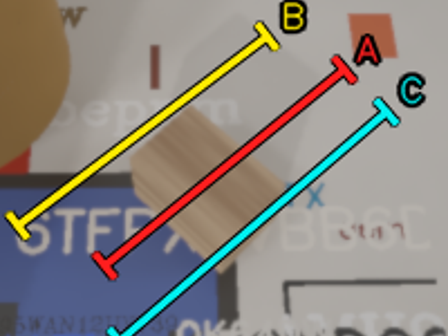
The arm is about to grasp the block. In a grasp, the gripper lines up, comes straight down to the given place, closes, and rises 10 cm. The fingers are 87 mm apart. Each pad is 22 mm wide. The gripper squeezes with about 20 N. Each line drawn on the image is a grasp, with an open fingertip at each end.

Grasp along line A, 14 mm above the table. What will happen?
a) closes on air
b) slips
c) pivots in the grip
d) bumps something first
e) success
e
